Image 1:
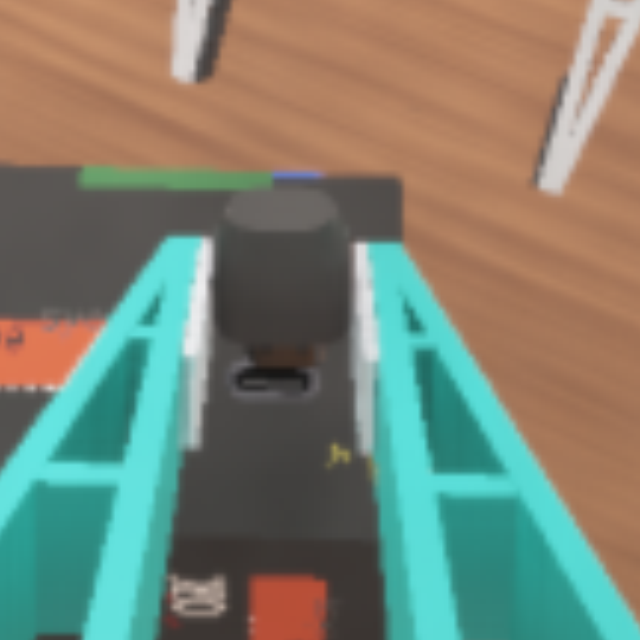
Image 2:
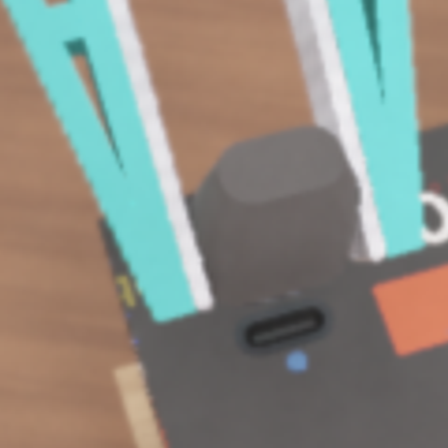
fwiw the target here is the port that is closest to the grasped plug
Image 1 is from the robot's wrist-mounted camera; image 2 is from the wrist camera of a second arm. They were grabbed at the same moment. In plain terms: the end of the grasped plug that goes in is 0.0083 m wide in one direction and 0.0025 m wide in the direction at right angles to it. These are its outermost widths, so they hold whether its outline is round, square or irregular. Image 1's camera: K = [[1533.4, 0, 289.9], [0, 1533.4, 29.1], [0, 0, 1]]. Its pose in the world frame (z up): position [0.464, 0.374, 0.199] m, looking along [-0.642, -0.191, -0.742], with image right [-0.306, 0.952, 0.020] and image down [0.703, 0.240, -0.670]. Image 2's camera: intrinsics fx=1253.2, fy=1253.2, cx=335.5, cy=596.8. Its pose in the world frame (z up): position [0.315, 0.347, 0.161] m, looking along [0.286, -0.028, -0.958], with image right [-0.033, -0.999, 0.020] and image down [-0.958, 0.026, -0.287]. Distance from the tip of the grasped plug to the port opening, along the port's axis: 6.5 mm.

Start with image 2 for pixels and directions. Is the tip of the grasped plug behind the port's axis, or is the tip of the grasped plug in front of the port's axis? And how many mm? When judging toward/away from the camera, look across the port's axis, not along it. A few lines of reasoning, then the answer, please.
Image 2: lower end at (268, 290), port at (284, 327)
Image 1: lower end at (285, 359), port at (273, 380)
Let g be the gap along the axis, d the offset away from image 2's camera, and s the offset to the right in image 2
s ≈ -1.5 mm
In image 2 it looks 3.6 mm out along the axis: 0.48 g + 0.88 d + 0.01 s = 3.6
In image 1 it looks 2.3 mm out along the axis: 0.49 g - 0.84 d + 0.23 s = 2.3
Solving: g = 6.4 mm, d = 0.6 mm
Answer: behind, 0.6 mm

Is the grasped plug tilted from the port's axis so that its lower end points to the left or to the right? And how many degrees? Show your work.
Lower end at (268, 290)
20 mm back along its center line: (279, 190)
If it were straight, that would be at (260, 167)
The difference has a component of 17.0 px to the right
At about 11.82 px/mm, that's 17.0 / 11.82 = 1.4 mm
Its top leans asin(1.4 / 20) = 4° that way, so its lower end points to the left
Answer: left, 4°

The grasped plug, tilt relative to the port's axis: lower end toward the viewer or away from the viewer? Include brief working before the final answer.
If it were straight, the grasped plug would be seen about 30° from end-on
It's seen about 24° from end-on
Its top leans 30 - 24 = 6° toward the viewer, so its lower end points away from the viewer
Answer: away
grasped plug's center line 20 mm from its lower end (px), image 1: (281, 237)
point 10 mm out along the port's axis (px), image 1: (274, 334)
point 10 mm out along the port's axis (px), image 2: (282, 276)
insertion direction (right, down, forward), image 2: [-0.02, 0.29, 0.96]
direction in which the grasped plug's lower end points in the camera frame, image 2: [-0.10, 0.18, 0.98]
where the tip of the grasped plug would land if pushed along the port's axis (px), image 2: (270, 322)
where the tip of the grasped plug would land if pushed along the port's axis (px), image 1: (284, 388)
